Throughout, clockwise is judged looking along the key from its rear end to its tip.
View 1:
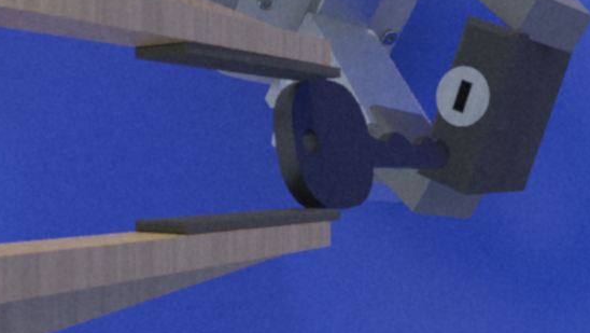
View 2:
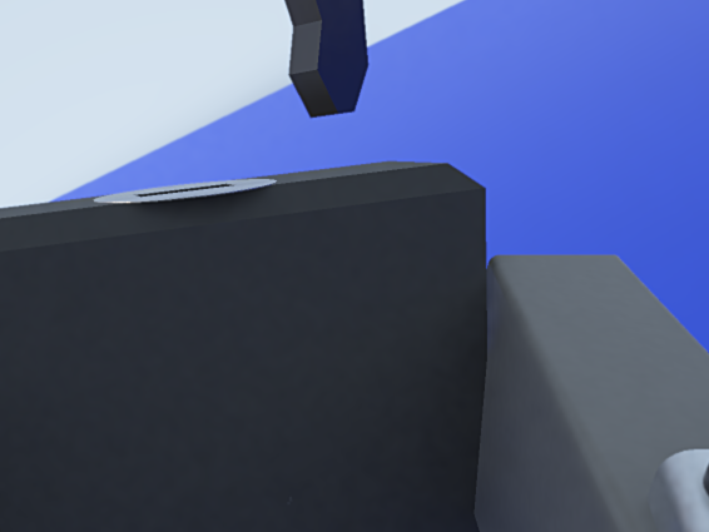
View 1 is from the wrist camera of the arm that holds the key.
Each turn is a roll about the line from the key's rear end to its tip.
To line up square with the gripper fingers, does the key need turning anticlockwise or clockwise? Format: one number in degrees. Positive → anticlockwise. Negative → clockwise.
-11
